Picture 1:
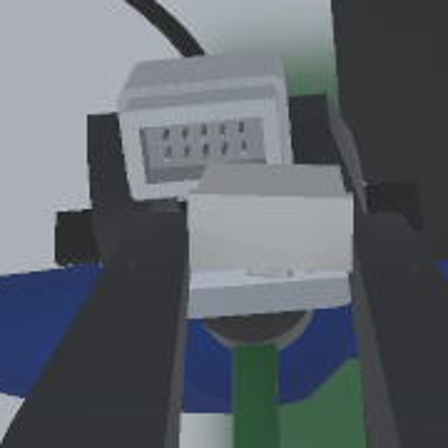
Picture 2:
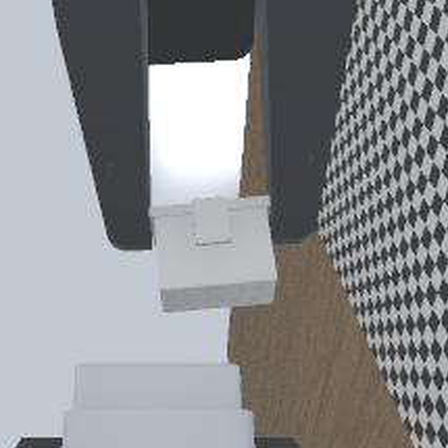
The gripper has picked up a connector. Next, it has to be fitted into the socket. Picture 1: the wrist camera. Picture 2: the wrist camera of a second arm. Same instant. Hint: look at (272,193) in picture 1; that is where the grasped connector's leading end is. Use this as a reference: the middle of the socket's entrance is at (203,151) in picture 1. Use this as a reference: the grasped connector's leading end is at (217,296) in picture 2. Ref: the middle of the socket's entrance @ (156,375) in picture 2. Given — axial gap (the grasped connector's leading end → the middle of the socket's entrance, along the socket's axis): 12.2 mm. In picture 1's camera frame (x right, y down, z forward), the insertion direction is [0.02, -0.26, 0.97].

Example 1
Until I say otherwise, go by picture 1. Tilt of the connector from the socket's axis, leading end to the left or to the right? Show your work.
Leading end at (272,193)
10 mm back along its center line: (270,217)
If it were straight, that would be at (275,226)
The difference has a component of 4.8 px to the left
At about 7.98 px/mm, that's 4.8 / 7.98 = 0.6 mm
Its tail end leans asin(0.6 / 10) = 3° that way, so its leading end points to the right
=> Right
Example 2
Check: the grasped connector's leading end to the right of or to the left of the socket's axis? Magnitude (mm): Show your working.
Leading end at (272,193), socket at (203,151)
Gap along the axis ≈ 12.2 mm
Pushed straight in, it lands at (269,159)
Its miss has a component of 66.2 px to the right
Scale that way ≈ 6.57 px/mm
Offset = 66.2 / 6.57 = 10.1 mm
=> 10.1 mm right
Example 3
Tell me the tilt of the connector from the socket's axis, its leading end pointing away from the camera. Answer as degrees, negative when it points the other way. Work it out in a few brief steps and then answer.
If it were straight, the connector would be seen about 24° from end-on
It's seen about 18° from end-on
Its tail end leans 24 - 18 = 6° nearer to the camera, so its leading end points further from the camera
=> 6
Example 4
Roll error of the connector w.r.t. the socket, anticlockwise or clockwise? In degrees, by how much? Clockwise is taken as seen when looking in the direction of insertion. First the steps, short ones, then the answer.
Across its leading end, its midline runs from (207,191) to (338,195)
Matched to the socket, that would run from (207,197) to (338,188)
So it's rolled about 6° clockwise
=> 6 deg clockwise
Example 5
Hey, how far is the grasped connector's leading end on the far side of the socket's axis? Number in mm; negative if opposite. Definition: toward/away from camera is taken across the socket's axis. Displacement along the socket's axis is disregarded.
1.2
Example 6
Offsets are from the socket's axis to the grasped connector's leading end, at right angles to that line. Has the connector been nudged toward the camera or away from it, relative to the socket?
Away from it
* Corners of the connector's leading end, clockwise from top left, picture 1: (207,161), (339,165), (337,225), (207,220)
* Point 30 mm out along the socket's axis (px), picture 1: (191,246)
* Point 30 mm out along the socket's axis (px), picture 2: (154,204)
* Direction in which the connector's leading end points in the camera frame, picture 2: [0.05, 0.90, -0.44]
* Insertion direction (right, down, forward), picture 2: [0.00, 0.94, -0.33]
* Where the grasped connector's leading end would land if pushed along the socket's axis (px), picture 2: (221,371)
